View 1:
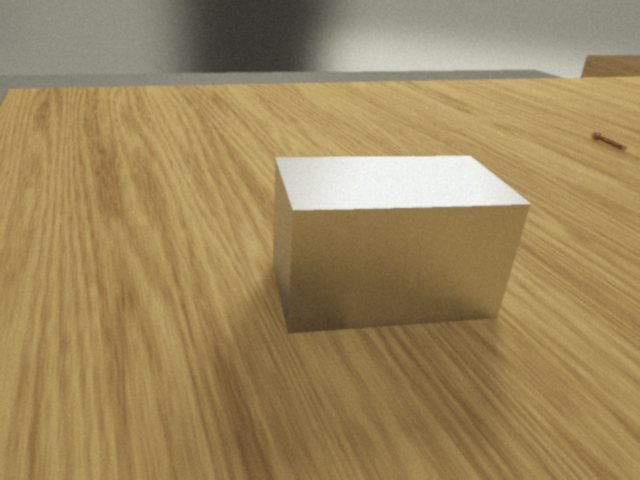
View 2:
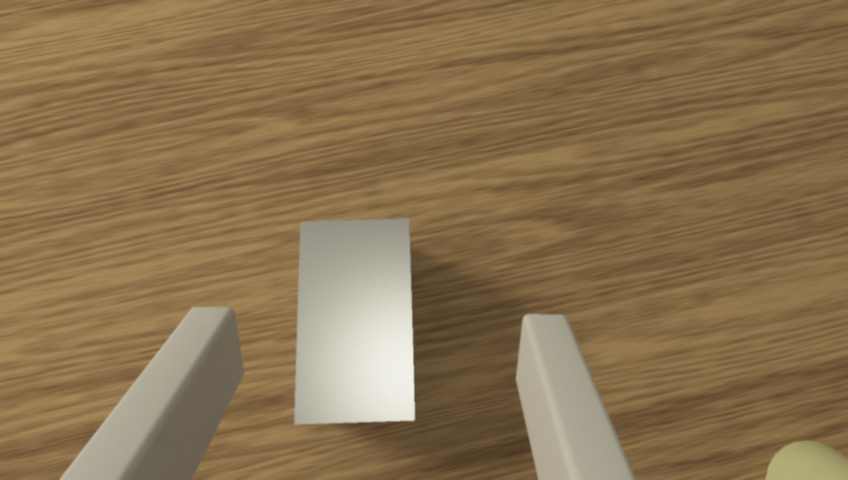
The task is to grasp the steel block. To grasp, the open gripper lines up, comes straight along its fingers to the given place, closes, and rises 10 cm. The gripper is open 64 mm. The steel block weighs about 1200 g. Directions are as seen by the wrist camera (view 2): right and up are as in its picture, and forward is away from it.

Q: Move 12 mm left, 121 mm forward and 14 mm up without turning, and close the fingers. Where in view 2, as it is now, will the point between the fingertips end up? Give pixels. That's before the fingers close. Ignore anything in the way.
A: (375, 261)

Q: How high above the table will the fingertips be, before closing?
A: 11 mm

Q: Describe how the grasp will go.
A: It's held firmly, and lifts cleanly.
